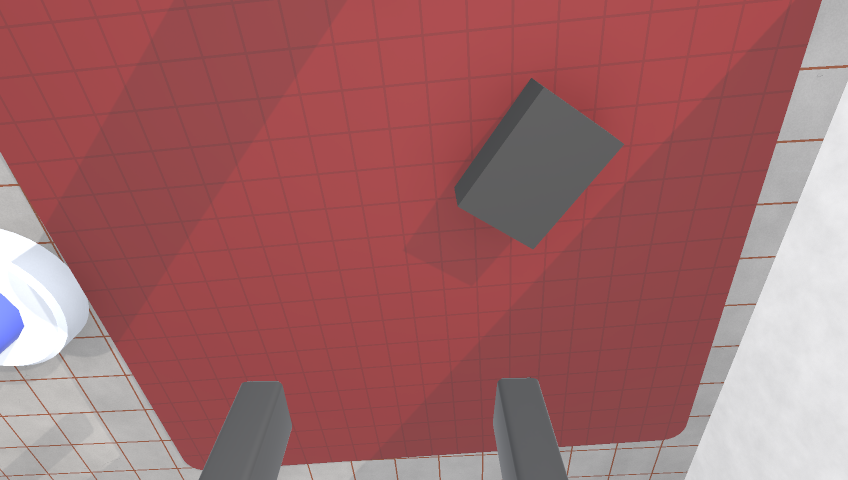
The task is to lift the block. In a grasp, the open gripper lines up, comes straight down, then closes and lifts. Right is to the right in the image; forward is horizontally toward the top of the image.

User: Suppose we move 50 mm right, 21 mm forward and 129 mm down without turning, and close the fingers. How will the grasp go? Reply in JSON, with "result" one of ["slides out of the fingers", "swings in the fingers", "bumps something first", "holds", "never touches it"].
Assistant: {"result": "bumps something first"}

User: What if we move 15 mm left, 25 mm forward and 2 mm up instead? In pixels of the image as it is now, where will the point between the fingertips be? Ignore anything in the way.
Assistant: (324, 335)

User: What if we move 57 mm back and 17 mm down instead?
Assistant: (399, 467)
